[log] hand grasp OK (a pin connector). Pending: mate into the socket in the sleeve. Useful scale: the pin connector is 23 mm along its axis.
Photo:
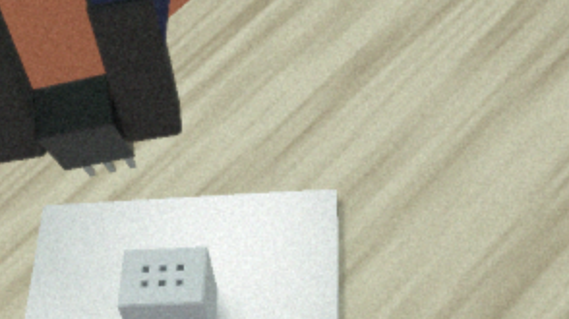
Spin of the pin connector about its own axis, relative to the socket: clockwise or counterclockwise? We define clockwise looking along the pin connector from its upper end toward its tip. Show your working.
Across its tip, its midline runs from [88, 164] to [134, 154]
Matched to the socket, that would run from [88, 160] to [135, 157]
So it's rolled about 8° counterclockwise
Answer: Counterclockwise

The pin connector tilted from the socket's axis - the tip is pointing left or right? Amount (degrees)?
7 degrees right

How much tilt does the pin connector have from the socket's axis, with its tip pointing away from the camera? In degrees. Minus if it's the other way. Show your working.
Tip at [111, 159]
20 mm back along its center line: [76, 113]
If it were straight, that would be at [81, 70]
The difference has a component of 32.2 px closer to the camera
At about 4.79 px/mm, that's 32.2 / 4.79 = 6.7 mm
Its upper end leans asin(6.7 / 20) = 20° that way, so its tip points farther from the camera
Answer: 20
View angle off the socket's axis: 36 degrees
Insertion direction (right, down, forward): [0.18, 0.47, 0.86]
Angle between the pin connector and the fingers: 18 degrees
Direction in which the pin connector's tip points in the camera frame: [0.21, 0.12, 0.97]
